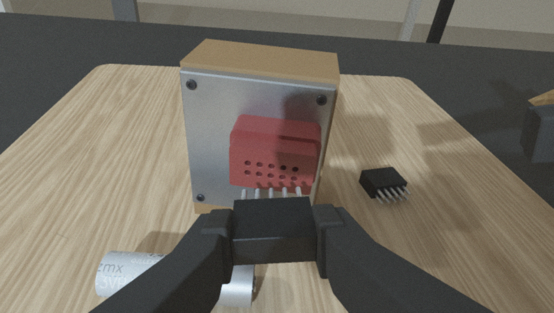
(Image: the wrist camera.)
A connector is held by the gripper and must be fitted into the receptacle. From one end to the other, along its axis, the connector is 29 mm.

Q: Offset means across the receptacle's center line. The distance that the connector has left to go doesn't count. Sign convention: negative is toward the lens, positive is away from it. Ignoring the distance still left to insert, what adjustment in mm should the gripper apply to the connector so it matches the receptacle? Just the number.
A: 0.9

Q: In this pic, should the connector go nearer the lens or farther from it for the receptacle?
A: Farther

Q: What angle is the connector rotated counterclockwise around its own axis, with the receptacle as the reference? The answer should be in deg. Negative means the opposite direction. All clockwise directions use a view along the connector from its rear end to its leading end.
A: 6

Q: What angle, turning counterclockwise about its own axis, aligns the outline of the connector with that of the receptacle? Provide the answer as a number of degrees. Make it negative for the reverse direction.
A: -6

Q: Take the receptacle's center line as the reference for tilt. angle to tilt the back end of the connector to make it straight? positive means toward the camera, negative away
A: -6°

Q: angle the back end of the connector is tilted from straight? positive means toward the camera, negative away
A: +6°

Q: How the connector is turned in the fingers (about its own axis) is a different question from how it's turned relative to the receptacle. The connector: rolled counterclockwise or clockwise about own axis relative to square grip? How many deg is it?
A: 0°

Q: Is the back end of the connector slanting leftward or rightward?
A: It slants rightward.

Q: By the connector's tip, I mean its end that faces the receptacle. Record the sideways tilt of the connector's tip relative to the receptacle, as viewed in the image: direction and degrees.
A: Left, 8°

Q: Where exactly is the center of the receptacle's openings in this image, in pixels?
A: (271, 171)

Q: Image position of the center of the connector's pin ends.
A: (271, 195)

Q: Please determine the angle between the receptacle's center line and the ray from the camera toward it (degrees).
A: 38°

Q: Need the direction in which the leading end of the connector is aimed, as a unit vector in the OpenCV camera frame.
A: [-0.04, -0.50, 0.87]

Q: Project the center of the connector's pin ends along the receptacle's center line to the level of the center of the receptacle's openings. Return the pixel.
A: (276, 170)

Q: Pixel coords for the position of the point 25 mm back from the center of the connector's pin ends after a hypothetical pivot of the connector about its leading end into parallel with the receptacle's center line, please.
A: (261, 246)

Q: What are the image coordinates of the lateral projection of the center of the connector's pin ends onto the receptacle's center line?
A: (265, 195)

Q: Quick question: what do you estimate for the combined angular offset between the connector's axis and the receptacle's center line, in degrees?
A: 10°
